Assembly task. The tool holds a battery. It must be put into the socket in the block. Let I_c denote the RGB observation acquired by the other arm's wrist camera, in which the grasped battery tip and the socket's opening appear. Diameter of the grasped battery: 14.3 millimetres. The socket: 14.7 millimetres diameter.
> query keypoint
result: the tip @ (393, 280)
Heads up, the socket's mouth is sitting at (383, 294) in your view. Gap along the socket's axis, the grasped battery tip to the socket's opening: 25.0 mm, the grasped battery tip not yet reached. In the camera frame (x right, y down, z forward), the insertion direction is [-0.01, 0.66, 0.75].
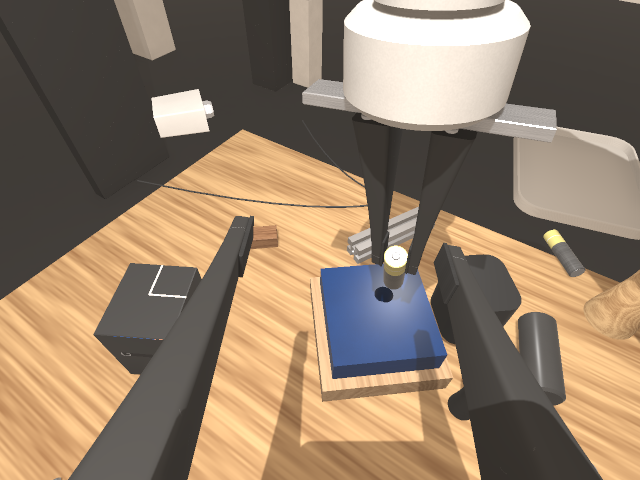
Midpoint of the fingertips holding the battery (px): (395, 264)
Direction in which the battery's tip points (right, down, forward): [0.15, 0.38, 0.91]
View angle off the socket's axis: 34°
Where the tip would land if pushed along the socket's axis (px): (388, 298)
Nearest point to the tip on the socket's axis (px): (388, 275)

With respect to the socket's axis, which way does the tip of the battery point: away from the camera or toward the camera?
Away

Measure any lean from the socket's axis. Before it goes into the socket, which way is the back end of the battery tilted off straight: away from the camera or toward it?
The back end is tilted 20° toward the camera.

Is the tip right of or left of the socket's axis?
Right

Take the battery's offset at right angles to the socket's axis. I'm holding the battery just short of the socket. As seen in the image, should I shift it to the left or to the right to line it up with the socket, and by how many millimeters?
To the left, 4.0 mm

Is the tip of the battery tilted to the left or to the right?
The tip is tilted to the right.

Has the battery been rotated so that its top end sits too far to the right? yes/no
no

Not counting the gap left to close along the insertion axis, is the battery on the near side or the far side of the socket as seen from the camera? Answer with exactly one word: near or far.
near

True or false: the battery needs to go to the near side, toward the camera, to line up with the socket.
False
